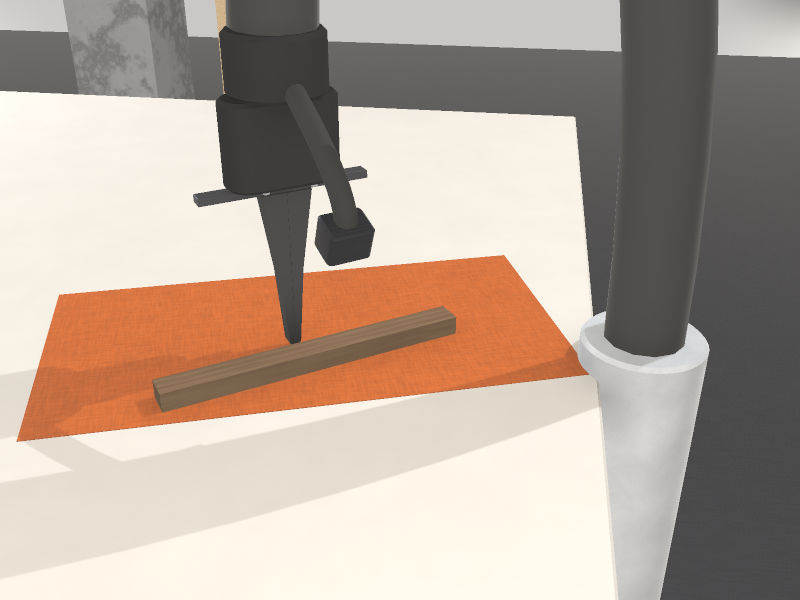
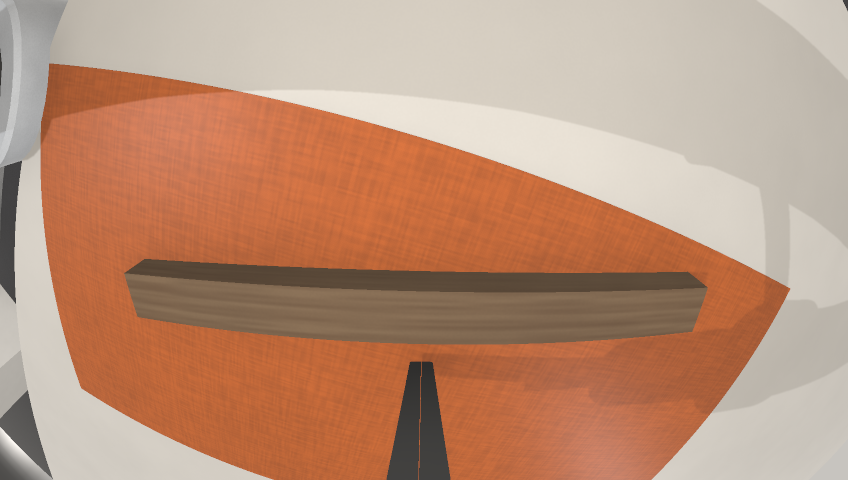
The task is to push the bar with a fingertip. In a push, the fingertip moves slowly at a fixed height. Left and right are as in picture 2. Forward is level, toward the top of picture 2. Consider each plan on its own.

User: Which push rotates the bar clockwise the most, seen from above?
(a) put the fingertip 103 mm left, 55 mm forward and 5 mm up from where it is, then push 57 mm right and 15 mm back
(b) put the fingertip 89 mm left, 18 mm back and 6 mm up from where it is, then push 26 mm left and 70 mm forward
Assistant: (b)

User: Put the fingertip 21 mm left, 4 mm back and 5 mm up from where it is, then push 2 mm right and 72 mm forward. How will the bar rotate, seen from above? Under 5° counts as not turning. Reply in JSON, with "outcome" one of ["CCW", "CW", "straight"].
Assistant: {"outcome": "CW"}

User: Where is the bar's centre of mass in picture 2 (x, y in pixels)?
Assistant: (409, 306)
